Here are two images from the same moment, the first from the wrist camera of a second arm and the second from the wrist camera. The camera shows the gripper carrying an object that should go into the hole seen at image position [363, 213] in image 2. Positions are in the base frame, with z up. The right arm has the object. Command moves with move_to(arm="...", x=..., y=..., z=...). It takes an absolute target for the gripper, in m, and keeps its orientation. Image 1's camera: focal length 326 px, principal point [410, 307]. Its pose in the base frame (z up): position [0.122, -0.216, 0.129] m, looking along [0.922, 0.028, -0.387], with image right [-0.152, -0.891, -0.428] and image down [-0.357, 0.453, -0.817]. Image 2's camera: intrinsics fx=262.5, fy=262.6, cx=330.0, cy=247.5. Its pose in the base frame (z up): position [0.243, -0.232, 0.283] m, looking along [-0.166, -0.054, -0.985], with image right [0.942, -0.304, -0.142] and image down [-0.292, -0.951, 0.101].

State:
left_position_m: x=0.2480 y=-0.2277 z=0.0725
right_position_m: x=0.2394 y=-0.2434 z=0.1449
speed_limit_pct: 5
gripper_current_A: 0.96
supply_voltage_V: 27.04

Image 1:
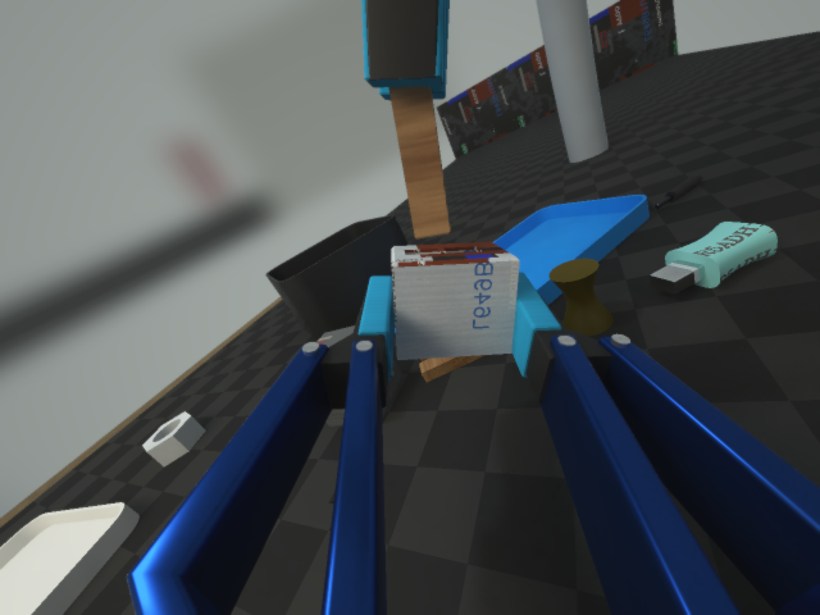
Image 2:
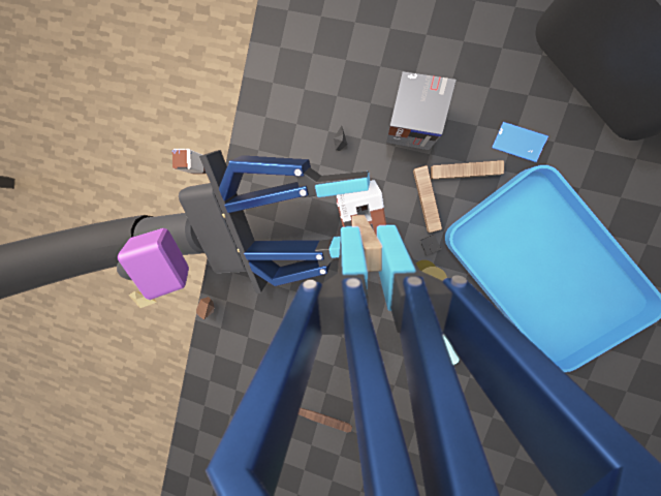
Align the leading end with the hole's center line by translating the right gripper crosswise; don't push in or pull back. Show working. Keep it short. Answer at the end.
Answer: Now at x=0.2394 y=-0.2434 z=0.1449
Move by x=0.0056 y=0.0029 z=0.0012
x: 0.2394 + 0.0056 = 0.2450
y: -0.2434 + 0.0029 = -0.2405
z: 0.1449 + 0.0012 = 0.1461
Final answer: move_to(arm="right", x=0.2450, y=-0.2405, z=0.1461)
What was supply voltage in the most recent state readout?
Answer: 27.04 V
